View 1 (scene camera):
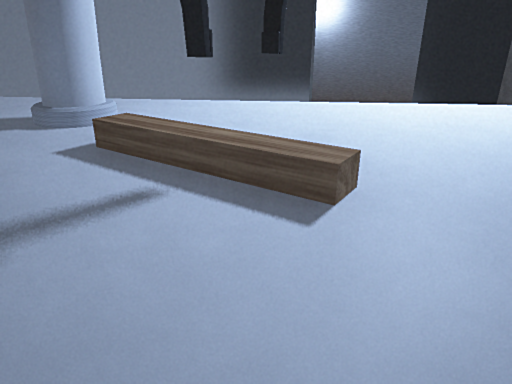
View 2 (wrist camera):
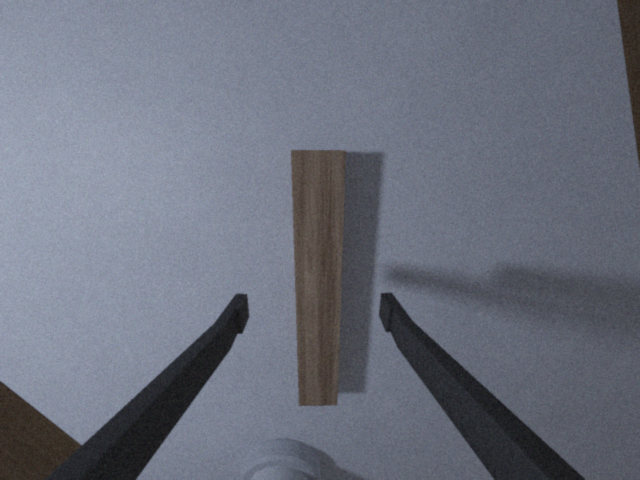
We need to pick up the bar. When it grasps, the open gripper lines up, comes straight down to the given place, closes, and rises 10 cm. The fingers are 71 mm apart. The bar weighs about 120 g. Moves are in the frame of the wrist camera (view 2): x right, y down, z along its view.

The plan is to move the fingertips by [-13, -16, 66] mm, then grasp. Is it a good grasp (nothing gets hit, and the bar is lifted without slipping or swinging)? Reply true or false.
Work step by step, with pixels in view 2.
Open fingertips: [255, 263] and [343, 263]
Their height above the table: 11 mm
Way in: clear.
The fingers overlap it by 14 mm from their tips.
Width at the pads: 36 mm
Once gripped, the pads press on it about 5° from head-on.
Weight: about 120 g
Center of mass: [318, 292], 26 mm horizontally from the middle of where it's gripped
The pads can hold that.
Answer: true
